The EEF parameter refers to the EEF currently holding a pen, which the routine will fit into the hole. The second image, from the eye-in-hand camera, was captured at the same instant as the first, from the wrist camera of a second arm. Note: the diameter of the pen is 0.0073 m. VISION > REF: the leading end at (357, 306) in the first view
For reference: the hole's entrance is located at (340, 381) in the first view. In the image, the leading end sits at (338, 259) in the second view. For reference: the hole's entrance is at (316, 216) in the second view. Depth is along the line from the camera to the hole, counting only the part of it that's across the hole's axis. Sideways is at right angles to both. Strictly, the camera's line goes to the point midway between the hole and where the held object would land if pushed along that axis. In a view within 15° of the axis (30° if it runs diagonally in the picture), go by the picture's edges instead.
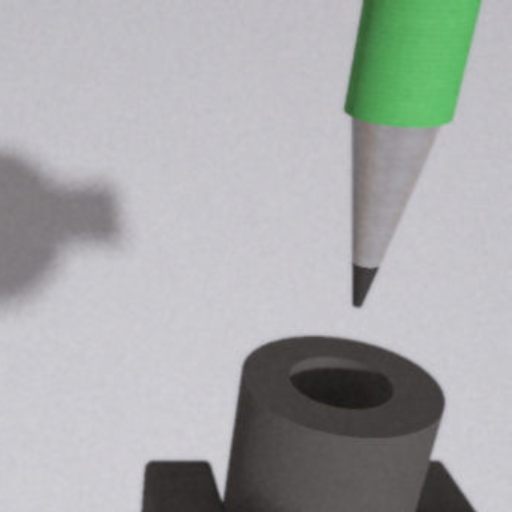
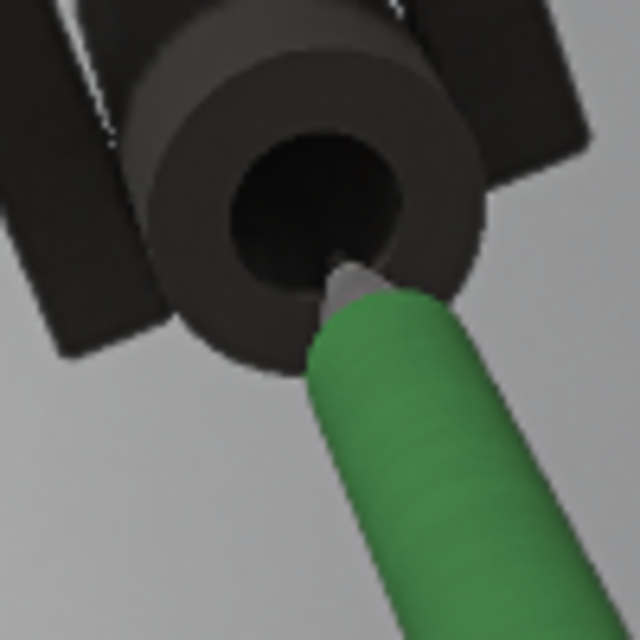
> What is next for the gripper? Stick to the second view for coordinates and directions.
It's lined up and straight, so push it straight in.
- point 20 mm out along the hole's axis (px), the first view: (390, 146)
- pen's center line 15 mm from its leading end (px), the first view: (396, 116)
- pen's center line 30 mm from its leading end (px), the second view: (450, 501)
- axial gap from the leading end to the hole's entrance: 7.2 mm
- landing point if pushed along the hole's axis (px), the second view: (316, 212)
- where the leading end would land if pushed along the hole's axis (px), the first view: (340, 383)
